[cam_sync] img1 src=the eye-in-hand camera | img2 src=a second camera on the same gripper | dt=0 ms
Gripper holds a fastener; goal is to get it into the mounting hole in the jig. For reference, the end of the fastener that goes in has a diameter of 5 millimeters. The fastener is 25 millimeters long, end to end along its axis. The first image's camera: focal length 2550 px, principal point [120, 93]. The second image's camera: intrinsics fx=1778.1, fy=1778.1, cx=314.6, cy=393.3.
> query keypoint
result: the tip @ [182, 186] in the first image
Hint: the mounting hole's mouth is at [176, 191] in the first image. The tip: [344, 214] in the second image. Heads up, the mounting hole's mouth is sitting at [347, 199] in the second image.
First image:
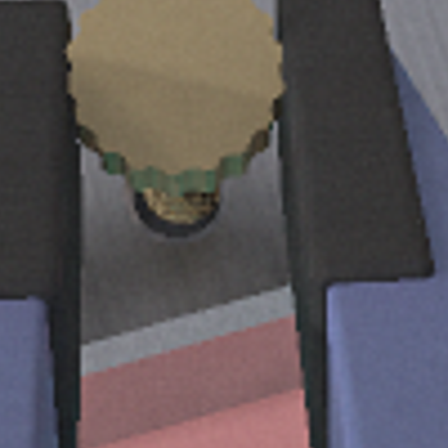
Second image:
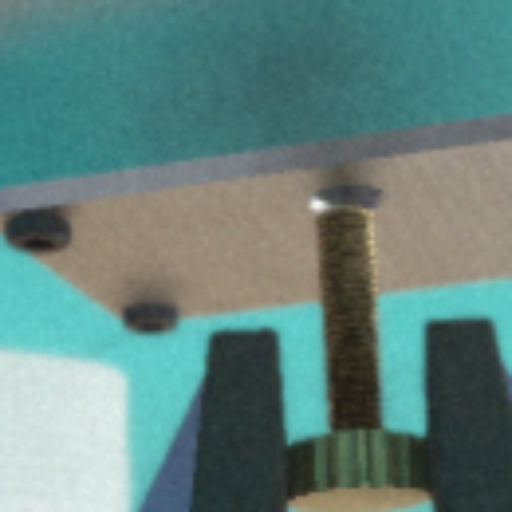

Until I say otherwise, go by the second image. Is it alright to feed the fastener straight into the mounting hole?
Yes. It's lined up and straight, so guide it straight in.

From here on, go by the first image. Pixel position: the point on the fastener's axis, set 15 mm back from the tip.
[178, 118]

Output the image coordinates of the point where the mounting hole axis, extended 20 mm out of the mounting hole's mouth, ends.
[171, 101]

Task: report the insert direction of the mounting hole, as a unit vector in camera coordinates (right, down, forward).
[0.04, 0.29, 0.96]

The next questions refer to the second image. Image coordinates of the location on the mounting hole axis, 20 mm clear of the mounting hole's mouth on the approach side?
[359, 429]

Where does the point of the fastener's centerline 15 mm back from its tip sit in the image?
[353, 387]

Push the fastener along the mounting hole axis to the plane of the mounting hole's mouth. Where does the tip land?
[343, 199]

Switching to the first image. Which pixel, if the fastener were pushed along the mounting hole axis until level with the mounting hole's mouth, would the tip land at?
[182, 191]

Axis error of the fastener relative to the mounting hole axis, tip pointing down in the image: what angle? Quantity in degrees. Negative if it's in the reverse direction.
0
